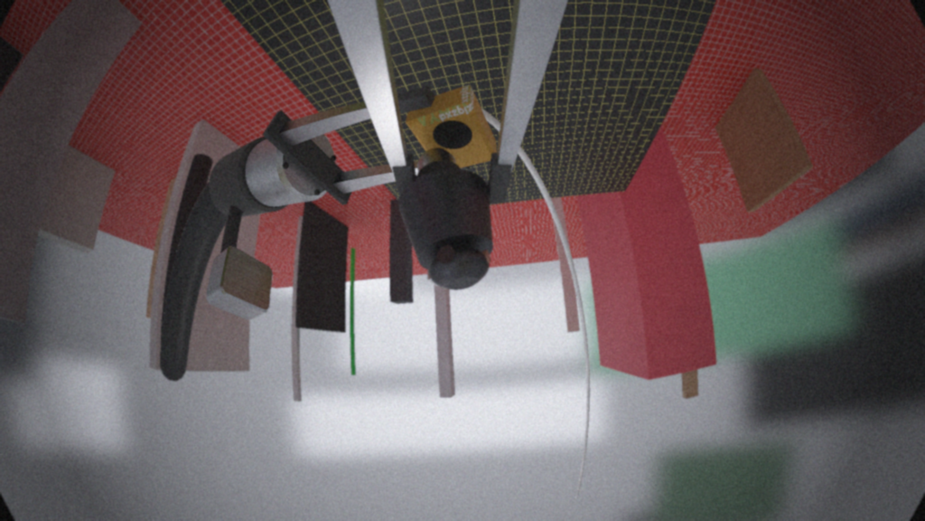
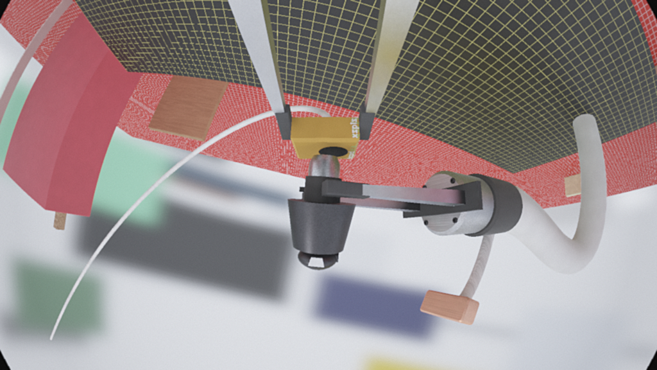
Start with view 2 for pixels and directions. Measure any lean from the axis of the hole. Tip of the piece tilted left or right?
Right
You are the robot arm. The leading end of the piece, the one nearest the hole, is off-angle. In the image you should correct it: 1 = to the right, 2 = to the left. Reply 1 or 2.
2
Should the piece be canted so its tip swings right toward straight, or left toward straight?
Left
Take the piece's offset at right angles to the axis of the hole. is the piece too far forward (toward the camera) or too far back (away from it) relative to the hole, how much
too far forward, 11.4 mm
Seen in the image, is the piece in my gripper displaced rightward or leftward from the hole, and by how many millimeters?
Leftward, 5.0 mm
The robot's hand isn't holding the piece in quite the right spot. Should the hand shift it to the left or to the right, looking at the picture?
It should shift it to the right.
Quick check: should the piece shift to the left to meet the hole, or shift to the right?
It should shift to the right.
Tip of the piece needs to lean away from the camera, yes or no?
Yes
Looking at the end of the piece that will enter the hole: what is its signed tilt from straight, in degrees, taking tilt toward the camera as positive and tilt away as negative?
12°
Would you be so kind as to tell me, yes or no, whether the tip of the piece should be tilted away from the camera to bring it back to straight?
Yes
